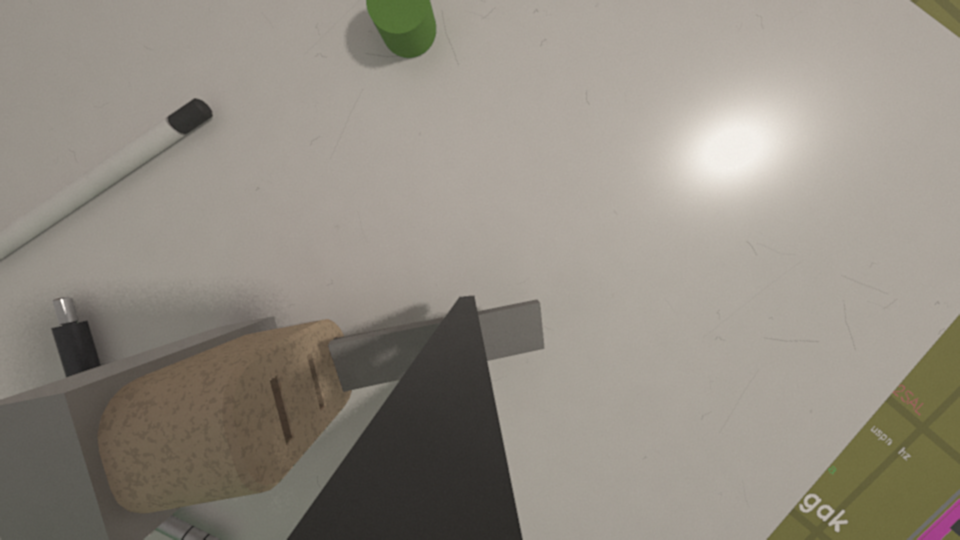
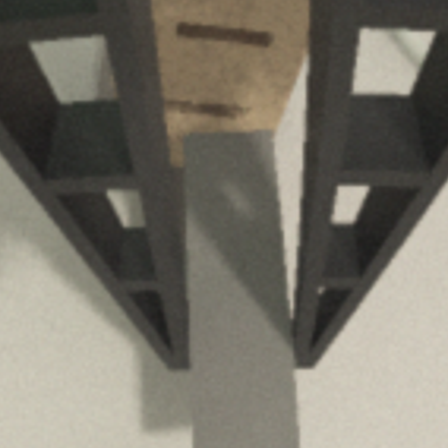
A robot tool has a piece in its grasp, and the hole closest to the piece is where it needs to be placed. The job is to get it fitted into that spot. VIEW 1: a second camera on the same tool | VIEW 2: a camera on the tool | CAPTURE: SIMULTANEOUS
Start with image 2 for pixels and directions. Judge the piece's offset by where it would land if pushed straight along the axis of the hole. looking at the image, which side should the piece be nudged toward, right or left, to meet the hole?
left
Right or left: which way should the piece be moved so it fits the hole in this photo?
left
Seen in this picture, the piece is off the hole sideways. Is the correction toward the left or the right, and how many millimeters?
Toward the left, 3.8 mm
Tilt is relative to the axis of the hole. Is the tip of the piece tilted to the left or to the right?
The tip is tilted to the right.
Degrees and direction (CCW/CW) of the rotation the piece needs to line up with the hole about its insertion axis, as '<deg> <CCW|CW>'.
15 CW
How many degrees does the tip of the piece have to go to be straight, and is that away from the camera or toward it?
7°, away from the camera
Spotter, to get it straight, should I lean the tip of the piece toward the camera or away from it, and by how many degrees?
Away from the camera, 7°
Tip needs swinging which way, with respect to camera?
Away from the camera.
